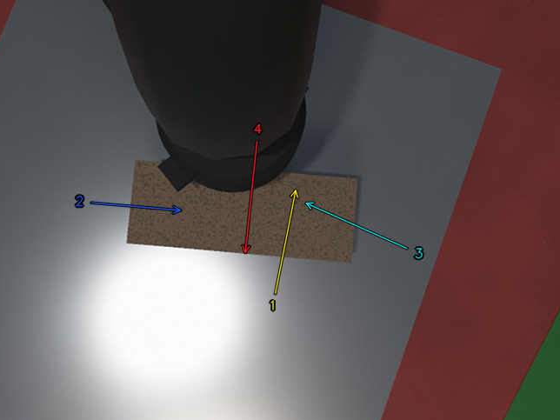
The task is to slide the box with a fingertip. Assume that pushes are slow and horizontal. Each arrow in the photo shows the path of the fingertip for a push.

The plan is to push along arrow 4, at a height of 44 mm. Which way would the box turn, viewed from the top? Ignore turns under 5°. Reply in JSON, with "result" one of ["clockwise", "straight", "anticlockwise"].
{"result": "clockwise"}
